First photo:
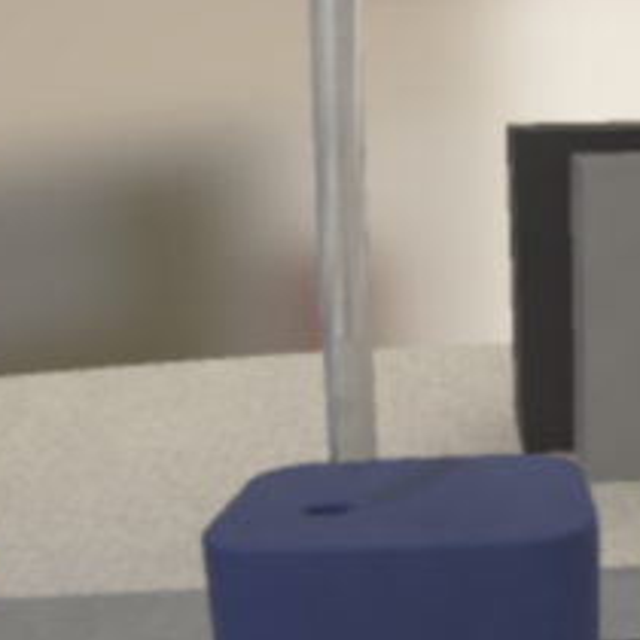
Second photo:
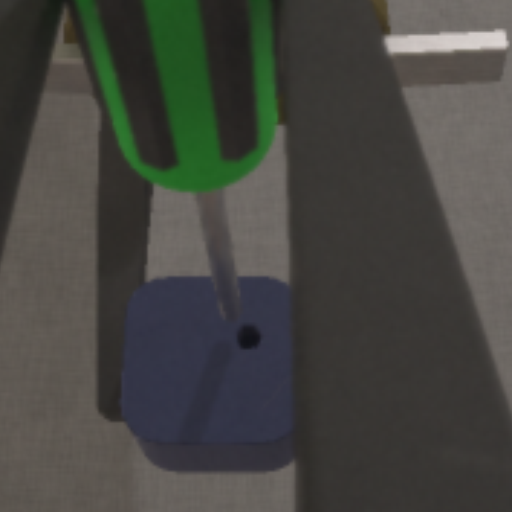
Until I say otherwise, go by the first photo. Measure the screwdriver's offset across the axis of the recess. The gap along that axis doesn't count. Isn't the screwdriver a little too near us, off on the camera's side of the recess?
Yes

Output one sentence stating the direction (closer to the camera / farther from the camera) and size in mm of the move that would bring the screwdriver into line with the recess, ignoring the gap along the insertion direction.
Move it 3.7 mm farther from the camera.

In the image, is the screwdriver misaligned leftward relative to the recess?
No
